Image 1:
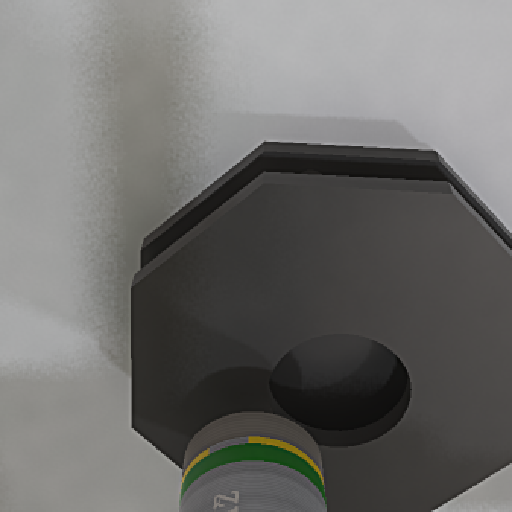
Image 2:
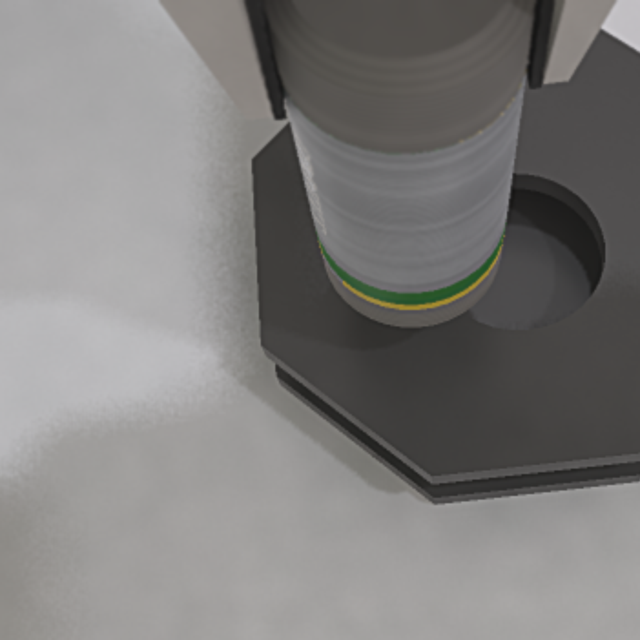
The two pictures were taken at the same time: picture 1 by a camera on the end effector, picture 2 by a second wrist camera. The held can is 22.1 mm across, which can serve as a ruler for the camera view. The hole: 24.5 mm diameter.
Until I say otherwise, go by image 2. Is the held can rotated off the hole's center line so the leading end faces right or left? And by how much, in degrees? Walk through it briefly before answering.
Leading end at [412, 254]
30 mm back along its center line: [405, 96]
If it were straight, that would be at [396, 93]
The difference has a component of 8.4 px right
At about 10.55 px/mm, that's 8.4 / 10.55 = 0.8 mm
Its back end leans asin(0.8 / 30) = 2° that way, so its leading end points left
Answer: 2° left
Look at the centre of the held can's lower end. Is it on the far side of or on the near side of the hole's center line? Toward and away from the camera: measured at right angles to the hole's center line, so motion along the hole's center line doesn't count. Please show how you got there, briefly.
Image 2: leading end at [412, 254], hole at [516, 249]
Image 1: leading end at [252, 454], hole at [339, 392]
Let g be the gap along the axis, d the offset away from image 2's camera, and s the offset to the right in image 2
s ≈ -13.7 mm
In image 2 it looks -1.9 mm out along the axis: 0.5 g + 0.86 d + 0.09 s = -1.9
In image 1 it looks 8.3 mm out along the axis: 0.68 g - 0.7 d + 0.21 s = 8.3
Solving: g = 9.8 mm, d = -6.5 mm
Answer: near side
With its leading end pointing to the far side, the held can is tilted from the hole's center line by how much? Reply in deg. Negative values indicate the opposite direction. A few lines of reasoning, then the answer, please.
Leading end at [412, 254]
30 mm back along its center line: [405, 96]
If it were straight, that would be at [396, 93]
The difference has a component of 2.7 px to the near side
At about 8.75 px/mm, that's 2.7 / 8.75 = 0.3 mm
Its back end leans asin(0.3 / 30) = 1° that way, so its leading end points to the far side
Answer: 1
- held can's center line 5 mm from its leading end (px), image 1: [252, 481]
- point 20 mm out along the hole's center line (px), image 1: [349, 492]
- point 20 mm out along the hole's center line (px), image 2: [526, 162]
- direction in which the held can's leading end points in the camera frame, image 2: [-0.02, 0.31, 0.95]
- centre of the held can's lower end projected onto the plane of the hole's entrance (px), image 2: [416, 290]
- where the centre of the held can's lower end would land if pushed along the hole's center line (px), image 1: [254, 409]
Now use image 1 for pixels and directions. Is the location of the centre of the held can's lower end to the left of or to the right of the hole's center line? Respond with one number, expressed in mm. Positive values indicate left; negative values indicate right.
14.8
